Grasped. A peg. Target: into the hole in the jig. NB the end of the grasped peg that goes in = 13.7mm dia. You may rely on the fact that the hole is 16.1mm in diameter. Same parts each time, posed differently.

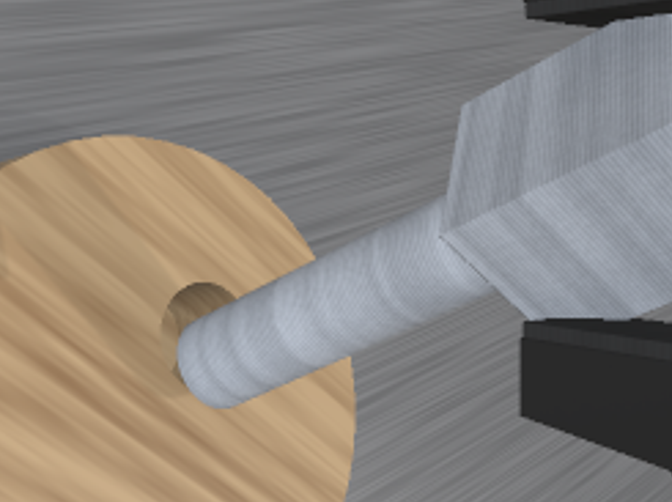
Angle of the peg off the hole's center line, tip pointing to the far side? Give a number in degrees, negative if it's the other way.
-6.2

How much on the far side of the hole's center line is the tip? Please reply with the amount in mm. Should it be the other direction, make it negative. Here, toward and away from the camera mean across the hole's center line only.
-2

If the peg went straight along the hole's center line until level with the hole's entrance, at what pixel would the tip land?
(194, 368)

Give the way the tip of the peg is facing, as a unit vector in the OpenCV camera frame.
[-0.78, 0.39, 0.50]

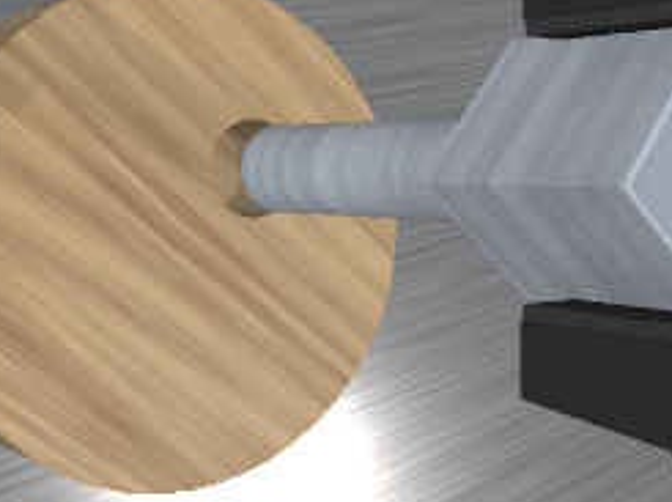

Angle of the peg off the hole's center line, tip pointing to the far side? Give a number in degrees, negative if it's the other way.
0.0

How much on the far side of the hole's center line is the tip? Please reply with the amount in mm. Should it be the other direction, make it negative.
0

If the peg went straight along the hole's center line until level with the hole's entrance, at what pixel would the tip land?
(254, 168)

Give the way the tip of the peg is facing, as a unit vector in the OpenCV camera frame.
[-0.67, -0.02, 0.74]

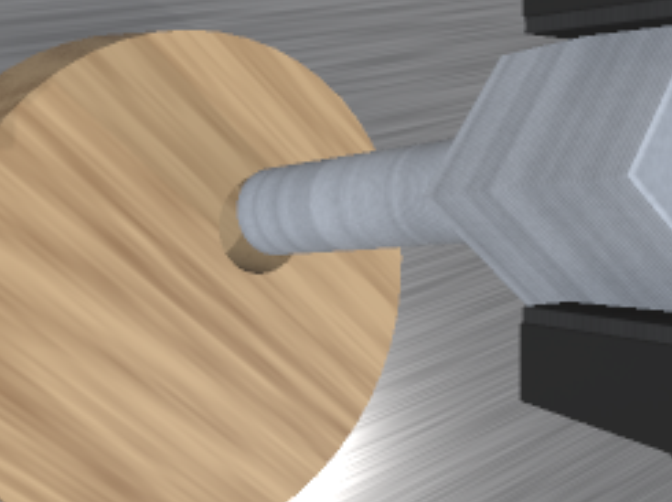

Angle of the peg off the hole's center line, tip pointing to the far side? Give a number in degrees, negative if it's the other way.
1.9

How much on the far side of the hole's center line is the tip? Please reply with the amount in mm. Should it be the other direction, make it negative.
-1

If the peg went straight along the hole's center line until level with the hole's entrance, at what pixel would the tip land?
(261, 211)

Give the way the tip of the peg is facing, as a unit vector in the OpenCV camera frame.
[-0.68, 0.07, 0.73]

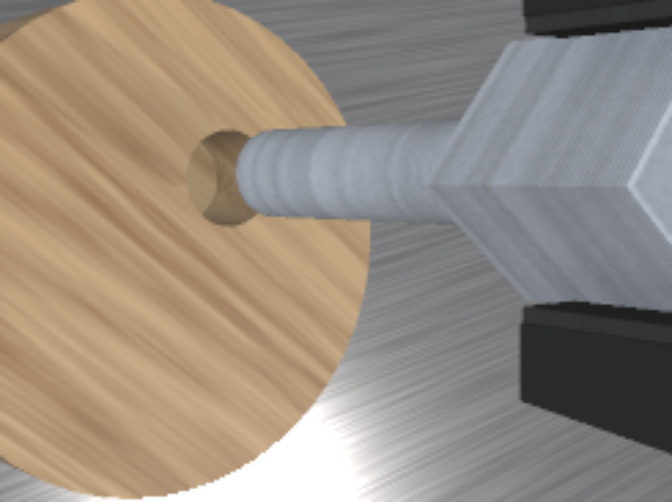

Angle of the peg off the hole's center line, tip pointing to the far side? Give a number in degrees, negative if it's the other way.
0.0

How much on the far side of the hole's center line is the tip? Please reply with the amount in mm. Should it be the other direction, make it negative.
0

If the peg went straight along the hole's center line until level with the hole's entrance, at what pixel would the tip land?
(228, 173)

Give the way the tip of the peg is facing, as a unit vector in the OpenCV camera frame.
[-0.68, -0.01, 0.73]
